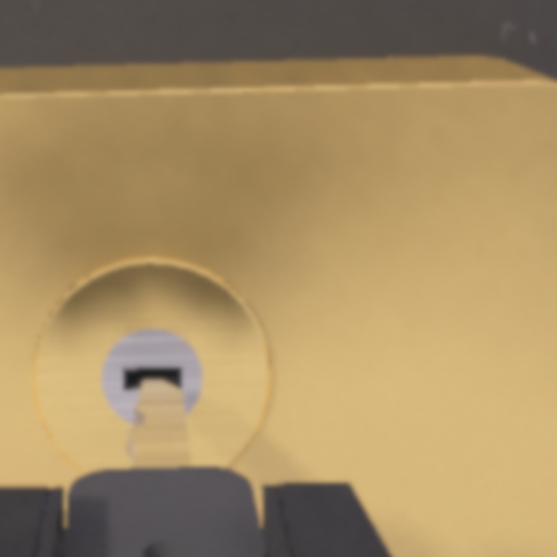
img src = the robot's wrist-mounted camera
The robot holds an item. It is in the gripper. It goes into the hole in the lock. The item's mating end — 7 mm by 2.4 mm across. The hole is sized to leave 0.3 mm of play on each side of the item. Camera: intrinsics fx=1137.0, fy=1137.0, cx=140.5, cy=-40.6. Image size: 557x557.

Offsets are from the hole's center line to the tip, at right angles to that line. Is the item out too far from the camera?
No
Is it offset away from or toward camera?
Toward
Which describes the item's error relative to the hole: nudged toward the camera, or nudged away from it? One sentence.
It's nudged toward the camera.
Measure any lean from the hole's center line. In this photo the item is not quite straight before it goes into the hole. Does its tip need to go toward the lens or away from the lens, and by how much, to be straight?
Away from the lens, 3°
